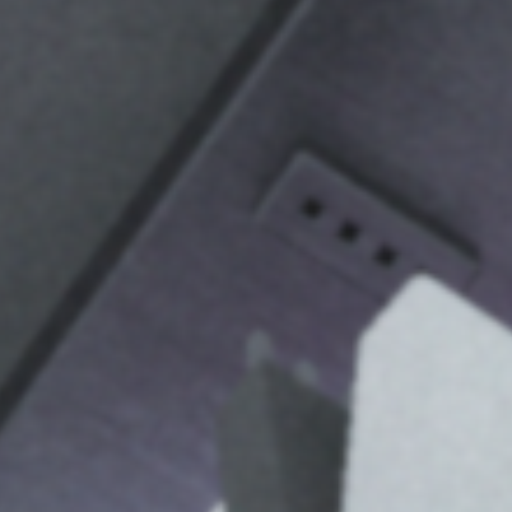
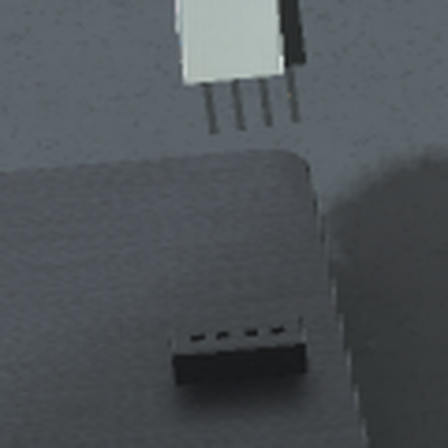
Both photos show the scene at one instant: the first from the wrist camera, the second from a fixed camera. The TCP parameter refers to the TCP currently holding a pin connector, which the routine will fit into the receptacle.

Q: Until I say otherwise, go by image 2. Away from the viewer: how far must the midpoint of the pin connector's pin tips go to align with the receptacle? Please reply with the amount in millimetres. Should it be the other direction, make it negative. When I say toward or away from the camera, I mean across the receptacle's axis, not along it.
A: 0
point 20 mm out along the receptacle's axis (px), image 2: [228, 198]
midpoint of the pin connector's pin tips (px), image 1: [326, 384]
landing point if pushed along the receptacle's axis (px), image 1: [326, 219]
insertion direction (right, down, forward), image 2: [0.03, 0.77, 0.63]
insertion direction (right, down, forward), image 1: [-0.07, -0.18, 0.98]
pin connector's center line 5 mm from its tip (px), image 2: [250, 92]
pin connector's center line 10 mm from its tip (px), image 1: [344, 455]
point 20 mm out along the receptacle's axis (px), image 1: [374, 351]
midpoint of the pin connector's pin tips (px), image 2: [255, 126]
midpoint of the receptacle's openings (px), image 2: [237, 333]
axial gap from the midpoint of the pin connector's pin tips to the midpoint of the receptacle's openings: 30 mm
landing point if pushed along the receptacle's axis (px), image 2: [267, 330]
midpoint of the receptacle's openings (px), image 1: [367, 246]
